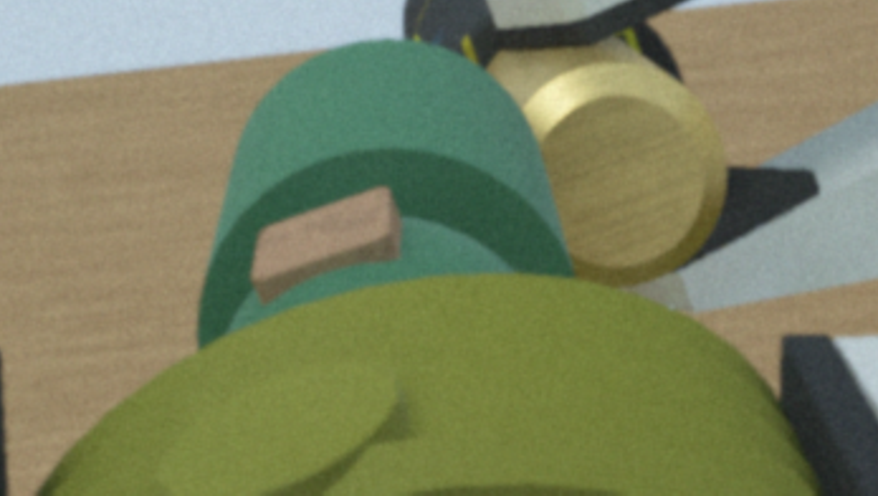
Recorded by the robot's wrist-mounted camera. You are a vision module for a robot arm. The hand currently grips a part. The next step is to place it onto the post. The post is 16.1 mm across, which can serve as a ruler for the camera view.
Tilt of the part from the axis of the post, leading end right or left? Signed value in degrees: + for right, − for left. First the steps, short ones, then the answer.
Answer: Leading end at x=387, y=190
30 mm back along its center line: x=391, y=380
If it were straight, that would be at x=406, y=303
The difference has a component of 15.0 px left
At about 19.05 px/mm, that's 15.0 / 19.05 = 0.8 mm
Its rear end leans asin(0.8 / 30) = 2° that way, so its leading end points right
So: 2
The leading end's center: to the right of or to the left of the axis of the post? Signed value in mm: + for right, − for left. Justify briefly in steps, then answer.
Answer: Leading end at x=387, y=190, post at x=618, y=181
Gap along the axis ≈ 2.2 mm
Pushed straight on, it lands at x=386, y=184
Its miss has a component of 231.4 px left
Scale that way ≈ 14.3 px/mm
Offset = 231.4 / 14.3 = 16.2 mm
So: -16.2
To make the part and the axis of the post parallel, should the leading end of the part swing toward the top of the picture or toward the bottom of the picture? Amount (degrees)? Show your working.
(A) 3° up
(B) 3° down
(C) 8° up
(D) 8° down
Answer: Leading end at x=387, y=190
30 mm back along its center line: x=391, y=380
If it were straight, that would be at x=406, y=303
The difference has a component of 78.5 px toward the bottom of the picture
At about 18.92 px/mm, that's 78.5 / 18.92 = 4.1 mm
Its rear end leans asin(4.1 / 30) = 8° that way, so its leading end points toward the top of the picture
So: D
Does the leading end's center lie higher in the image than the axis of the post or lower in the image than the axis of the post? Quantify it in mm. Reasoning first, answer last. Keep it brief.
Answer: Leading end at x=387, y=190, post at x=618, y=181
Gap along the axis ≈ 2.2 mm
Pushed straight on, it lands at x=386, y=184
Its miss has a component of 1.8 px toward the bottom of the picture
Scale that way ≈ 14.25 px/mm
Offset = 1.8 / 14.25 = 0.1 mm
So: 0.1 mm lower
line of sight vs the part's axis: 19°
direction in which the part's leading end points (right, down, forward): [0.00, -0.17, 0.99]
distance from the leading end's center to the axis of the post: 16.2 mm
